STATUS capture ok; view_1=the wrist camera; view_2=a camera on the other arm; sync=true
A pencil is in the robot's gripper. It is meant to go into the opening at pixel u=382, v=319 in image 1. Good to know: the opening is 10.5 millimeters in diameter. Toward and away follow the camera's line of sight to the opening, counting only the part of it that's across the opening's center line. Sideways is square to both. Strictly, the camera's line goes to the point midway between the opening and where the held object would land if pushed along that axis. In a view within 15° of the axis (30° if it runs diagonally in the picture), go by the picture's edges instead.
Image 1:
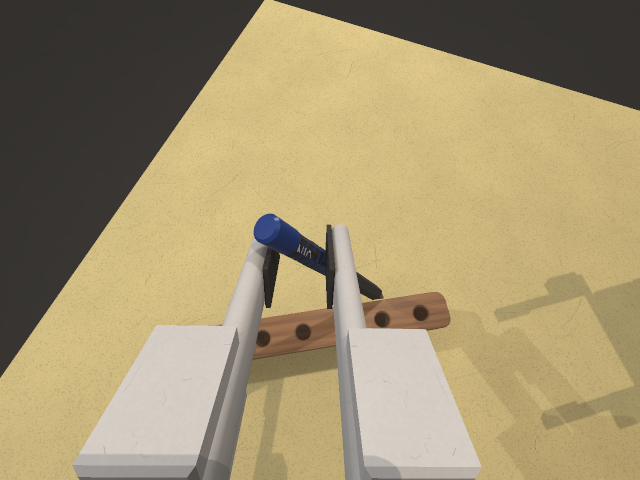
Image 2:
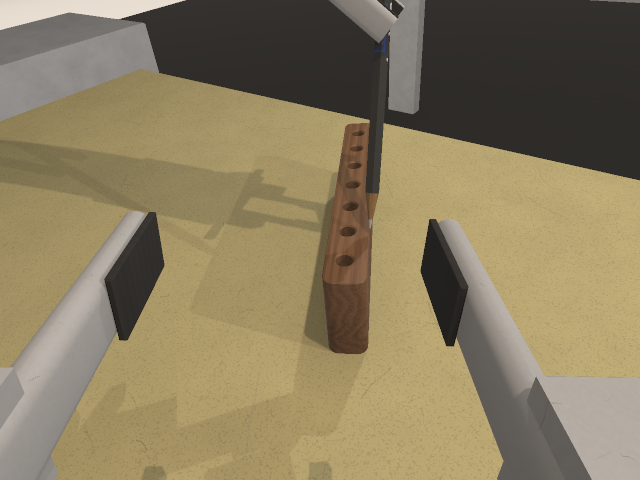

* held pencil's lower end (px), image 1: (383, 297)
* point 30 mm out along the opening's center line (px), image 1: (393, 314)
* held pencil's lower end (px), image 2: (369, 228)
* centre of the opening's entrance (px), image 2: (347, 230)
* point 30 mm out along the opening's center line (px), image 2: (345, 190)
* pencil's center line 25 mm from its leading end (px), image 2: (372, 188)
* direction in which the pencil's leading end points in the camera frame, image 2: [-0.04, 0.98, 0.22]
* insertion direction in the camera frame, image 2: [0.07, 0.78, 0.62]
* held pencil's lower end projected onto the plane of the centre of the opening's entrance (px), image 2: (369, 233)
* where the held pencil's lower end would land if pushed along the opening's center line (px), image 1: (381, 298)
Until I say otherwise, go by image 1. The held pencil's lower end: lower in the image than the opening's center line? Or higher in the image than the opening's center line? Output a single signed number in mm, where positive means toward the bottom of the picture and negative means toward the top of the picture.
-12.4
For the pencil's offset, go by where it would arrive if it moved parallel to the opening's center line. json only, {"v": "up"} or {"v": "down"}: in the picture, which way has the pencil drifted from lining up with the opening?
{"v": "up"}
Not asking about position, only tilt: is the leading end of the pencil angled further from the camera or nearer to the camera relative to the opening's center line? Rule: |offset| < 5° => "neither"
further
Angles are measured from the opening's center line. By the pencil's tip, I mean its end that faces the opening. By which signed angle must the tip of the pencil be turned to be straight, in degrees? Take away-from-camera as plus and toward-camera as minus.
-23.7°
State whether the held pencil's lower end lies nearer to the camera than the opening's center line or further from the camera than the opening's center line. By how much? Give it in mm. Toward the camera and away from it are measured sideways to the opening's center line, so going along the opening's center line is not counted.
7.8 mm further
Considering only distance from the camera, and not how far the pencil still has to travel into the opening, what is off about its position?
It is too far from the camera
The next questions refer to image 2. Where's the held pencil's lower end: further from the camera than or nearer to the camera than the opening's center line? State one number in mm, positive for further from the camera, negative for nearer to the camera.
-3.7
